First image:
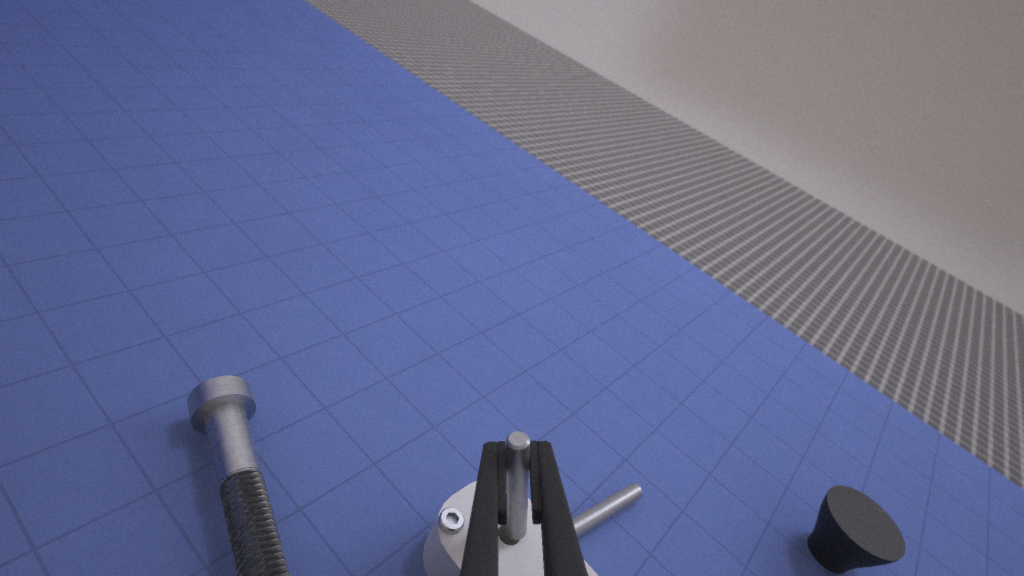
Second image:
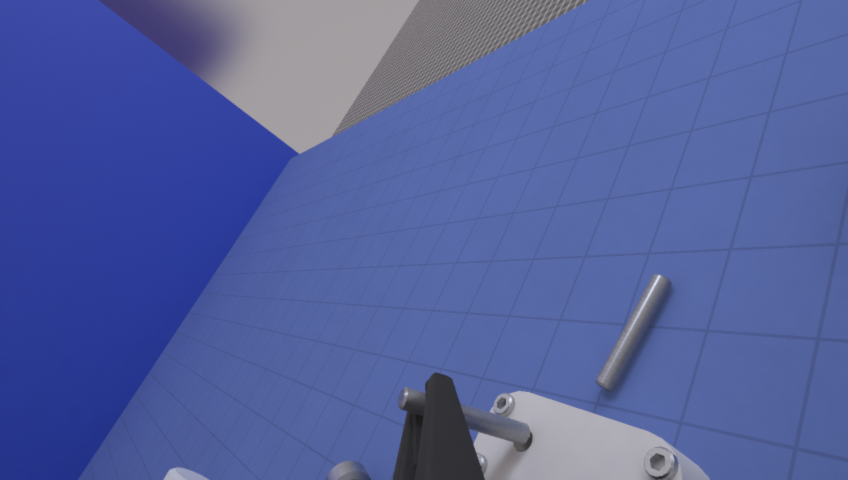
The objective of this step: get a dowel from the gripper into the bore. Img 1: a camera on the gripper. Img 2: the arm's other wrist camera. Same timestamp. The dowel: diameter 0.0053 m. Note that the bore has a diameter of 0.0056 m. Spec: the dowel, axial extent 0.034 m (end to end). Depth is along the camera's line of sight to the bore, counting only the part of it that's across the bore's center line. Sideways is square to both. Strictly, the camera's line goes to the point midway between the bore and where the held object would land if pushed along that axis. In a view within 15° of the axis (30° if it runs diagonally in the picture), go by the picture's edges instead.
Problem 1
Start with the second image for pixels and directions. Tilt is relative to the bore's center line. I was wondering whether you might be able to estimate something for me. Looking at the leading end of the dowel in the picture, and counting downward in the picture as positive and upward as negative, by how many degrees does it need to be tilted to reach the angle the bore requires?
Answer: +14°
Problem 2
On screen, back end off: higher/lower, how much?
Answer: Lower, 14°
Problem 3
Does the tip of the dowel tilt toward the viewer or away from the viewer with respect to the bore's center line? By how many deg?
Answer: Toward, 13 degrees
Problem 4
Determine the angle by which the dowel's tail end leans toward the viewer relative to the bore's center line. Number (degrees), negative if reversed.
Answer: -13
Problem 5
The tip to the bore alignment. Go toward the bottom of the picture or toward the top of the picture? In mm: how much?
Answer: Down, 1.6 mm
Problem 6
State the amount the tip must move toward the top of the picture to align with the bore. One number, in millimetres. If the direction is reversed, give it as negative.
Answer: -1.6
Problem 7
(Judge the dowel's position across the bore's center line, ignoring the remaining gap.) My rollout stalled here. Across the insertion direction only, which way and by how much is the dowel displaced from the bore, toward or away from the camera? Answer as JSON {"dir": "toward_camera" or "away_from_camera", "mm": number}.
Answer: {"dir": "toward_camera", "mm": 0.6}
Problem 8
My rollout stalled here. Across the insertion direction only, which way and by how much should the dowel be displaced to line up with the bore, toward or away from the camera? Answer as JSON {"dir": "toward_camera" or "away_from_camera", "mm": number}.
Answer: {"dir": "away_from_camera", "mm": 0.6}
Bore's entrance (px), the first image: [509, 533]
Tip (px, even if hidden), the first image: [516, 531]
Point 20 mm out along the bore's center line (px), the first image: [537, 487]
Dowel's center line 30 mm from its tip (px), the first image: [517, 450]
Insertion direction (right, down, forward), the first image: [-0.33, 0.77, 0.55]
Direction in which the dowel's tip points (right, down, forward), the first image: [-0.01, 0.83, 0.56]
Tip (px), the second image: [525, 434]
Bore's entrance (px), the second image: [523, 440]
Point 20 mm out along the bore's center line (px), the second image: [468, 406]
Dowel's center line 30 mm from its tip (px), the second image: [416, 401]
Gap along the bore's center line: 0.8 mm
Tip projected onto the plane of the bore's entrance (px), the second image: [527, 435]
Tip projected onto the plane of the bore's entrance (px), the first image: [515, 533]
